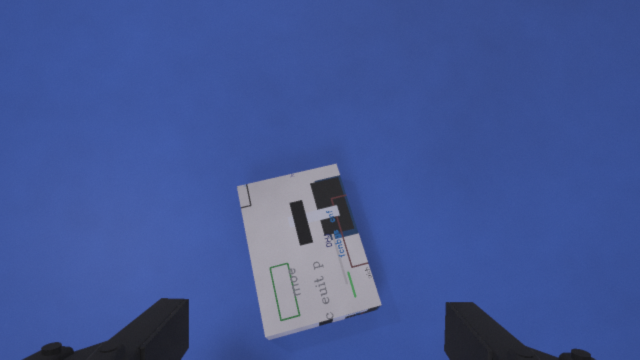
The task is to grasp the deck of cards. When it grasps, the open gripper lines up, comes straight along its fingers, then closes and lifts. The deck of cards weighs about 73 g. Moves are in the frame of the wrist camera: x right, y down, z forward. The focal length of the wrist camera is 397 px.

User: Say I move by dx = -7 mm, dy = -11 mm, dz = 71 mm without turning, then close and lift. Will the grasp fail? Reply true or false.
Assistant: false

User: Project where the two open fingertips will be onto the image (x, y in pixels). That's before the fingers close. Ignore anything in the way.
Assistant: (219, 257) and (393, 260)

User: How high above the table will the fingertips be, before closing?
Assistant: 12 mm

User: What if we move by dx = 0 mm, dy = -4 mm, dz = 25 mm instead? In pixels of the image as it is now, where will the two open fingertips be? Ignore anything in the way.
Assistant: (208, 292) and (426, 295)
